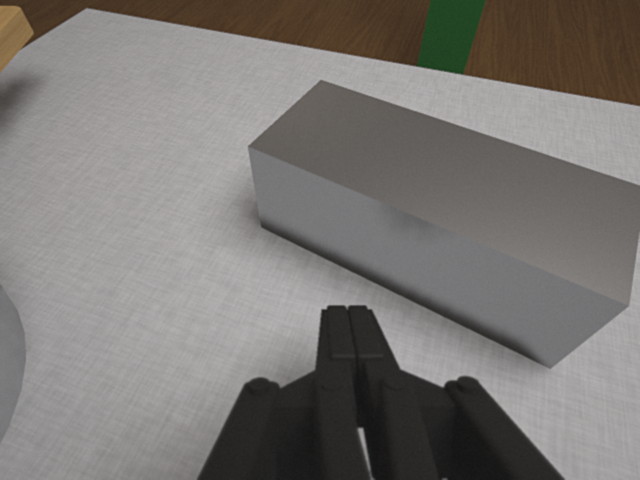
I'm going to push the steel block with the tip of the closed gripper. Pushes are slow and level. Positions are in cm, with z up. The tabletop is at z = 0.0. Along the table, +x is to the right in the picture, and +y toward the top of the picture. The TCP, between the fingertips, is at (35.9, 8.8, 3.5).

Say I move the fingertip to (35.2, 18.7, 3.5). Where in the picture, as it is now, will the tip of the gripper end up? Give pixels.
(323, 140)

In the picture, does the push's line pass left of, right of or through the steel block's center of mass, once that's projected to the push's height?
Left of it

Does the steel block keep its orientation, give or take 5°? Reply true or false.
false
